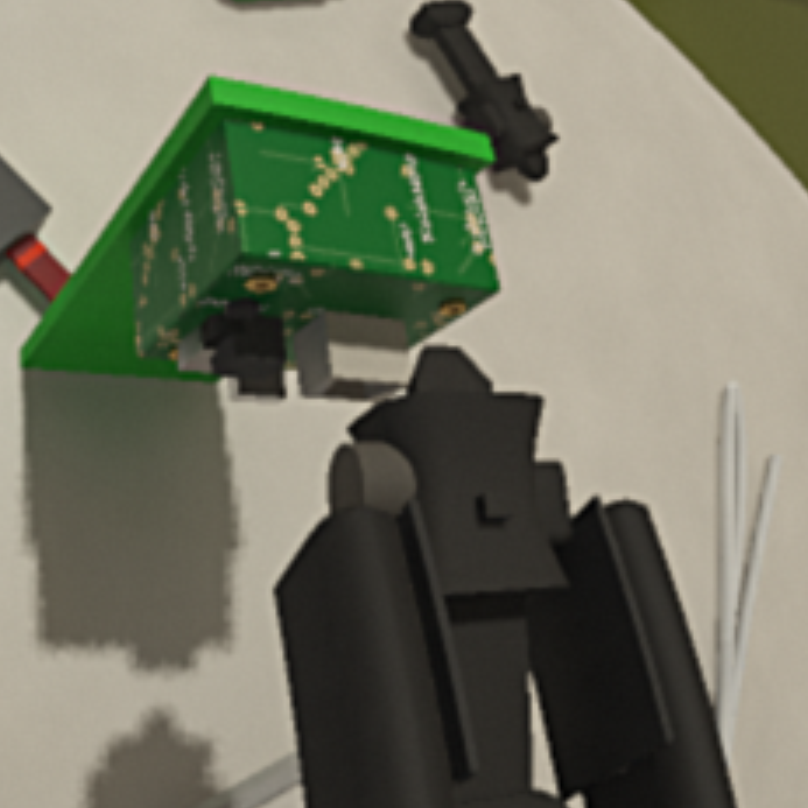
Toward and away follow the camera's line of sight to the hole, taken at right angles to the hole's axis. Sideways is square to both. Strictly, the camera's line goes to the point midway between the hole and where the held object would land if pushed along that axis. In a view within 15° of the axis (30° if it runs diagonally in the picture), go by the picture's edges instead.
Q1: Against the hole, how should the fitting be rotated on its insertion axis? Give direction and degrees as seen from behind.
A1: Clockwise 9°
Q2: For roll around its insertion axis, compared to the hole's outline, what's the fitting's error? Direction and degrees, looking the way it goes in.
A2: Counterclockwise 9°
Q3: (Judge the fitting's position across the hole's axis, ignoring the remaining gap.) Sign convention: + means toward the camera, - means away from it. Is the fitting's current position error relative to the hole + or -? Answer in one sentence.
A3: The error is +.
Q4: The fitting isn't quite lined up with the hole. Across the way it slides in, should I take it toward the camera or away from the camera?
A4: away
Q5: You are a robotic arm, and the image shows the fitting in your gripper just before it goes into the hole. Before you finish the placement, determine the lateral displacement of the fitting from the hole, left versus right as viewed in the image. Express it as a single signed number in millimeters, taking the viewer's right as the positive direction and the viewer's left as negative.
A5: +12.1 mm
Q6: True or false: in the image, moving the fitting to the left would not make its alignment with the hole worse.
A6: True
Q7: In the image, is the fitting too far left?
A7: No
